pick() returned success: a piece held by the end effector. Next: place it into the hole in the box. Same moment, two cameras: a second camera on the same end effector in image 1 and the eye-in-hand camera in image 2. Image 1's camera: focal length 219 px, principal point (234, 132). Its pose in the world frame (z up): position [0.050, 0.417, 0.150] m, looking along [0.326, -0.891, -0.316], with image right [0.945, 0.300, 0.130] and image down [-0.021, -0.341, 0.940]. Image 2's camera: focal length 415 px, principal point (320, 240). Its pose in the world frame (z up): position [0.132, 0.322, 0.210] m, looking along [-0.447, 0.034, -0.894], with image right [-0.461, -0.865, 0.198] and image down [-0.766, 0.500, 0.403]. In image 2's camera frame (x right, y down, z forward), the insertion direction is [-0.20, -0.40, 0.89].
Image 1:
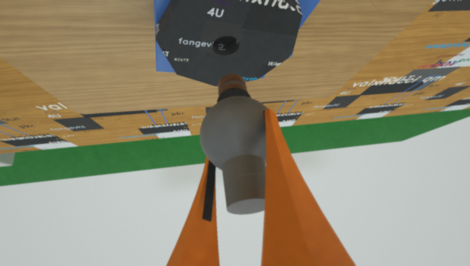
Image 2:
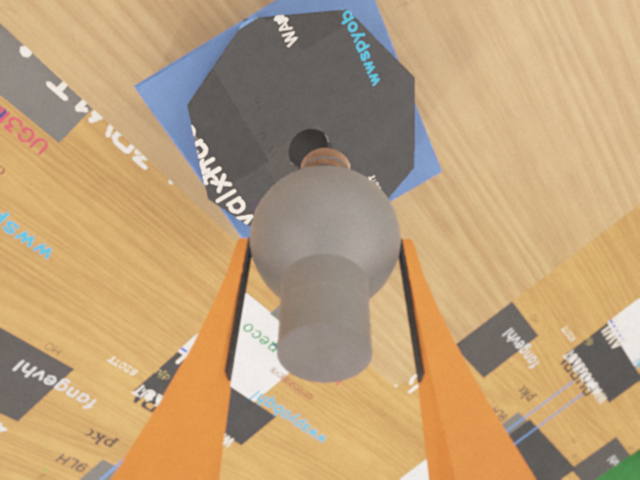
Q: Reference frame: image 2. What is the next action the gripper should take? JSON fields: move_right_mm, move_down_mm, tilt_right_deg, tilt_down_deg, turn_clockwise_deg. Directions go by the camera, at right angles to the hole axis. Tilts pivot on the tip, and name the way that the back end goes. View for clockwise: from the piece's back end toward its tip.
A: {"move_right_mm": 0.2, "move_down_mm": 0.0, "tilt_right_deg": 12, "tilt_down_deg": -14, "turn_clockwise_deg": 0}
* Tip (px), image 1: (231, 84)
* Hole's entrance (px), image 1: (225, 46)
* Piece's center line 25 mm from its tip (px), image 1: (236, 117)
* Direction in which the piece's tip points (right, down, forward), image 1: [-0.11, -0.80, 0.60]
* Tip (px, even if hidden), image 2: (325, 170)
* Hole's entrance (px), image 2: (310, 151)
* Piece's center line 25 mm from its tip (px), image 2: (325, 214)
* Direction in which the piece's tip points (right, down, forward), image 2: [0.01, -0.61, 0.79]
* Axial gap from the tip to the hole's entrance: 27.1 mm
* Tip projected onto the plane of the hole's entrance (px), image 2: (310, 151)
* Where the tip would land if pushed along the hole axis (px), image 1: (226, 46)
